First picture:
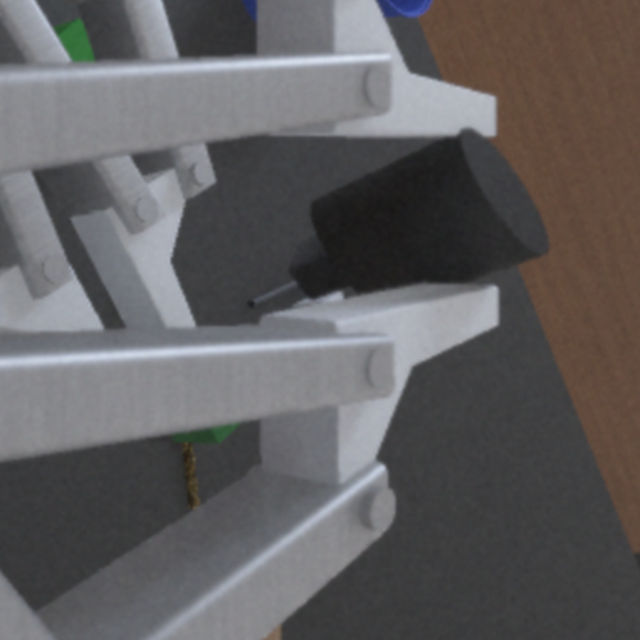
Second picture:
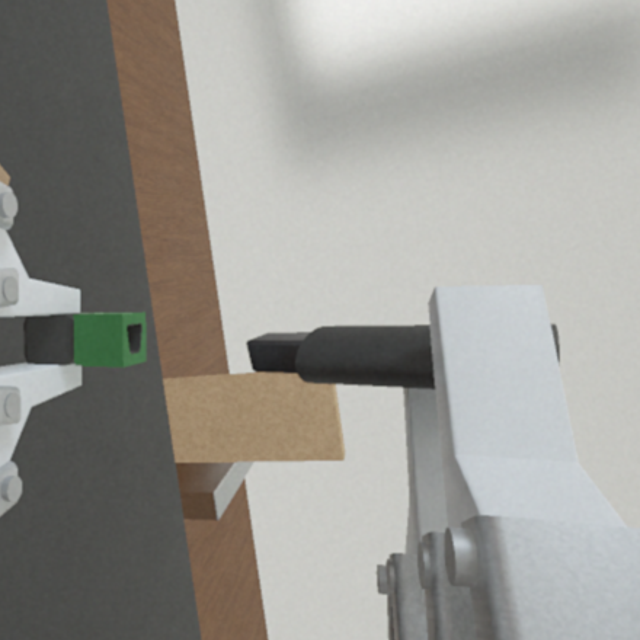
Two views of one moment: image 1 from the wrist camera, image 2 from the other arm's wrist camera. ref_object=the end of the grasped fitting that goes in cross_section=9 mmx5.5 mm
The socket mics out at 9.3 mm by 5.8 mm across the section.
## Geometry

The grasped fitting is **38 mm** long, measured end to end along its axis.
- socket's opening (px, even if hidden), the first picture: x=223, y=388
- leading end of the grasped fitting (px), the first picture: x=307, y=275
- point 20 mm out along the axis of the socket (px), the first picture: x=314, y=390
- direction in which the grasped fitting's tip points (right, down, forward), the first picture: [-0.74, 0.34, 0.59]
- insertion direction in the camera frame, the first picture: [-0.83, 0.10, 0.54]
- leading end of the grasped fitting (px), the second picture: x=258, y=352
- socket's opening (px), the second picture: x=135, y=338
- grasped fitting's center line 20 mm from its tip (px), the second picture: x=392, y=355
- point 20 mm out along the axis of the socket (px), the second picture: x=231, y=339
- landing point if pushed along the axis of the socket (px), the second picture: x=96, y=349
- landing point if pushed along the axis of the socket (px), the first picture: x=172, y=283
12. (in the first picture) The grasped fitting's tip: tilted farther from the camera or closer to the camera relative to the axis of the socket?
farther
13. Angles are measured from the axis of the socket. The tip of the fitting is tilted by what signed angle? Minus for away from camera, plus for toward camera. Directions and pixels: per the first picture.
-6.9°
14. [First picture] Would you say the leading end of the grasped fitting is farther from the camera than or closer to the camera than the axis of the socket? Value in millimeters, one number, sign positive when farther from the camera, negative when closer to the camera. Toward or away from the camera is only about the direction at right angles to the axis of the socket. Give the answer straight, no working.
-11.5
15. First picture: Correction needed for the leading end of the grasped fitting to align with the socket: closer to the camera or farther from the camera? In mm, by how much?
farther, 11.5 mm
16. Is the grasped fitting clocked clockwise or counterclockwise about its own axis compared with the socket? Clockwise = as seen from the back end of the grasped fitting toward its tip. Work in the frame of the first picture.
counterclockwise
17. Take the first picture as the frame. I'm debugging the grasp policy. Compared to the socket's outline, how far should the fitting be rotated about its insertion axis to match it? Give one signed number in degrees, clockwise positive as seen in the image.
6.4°
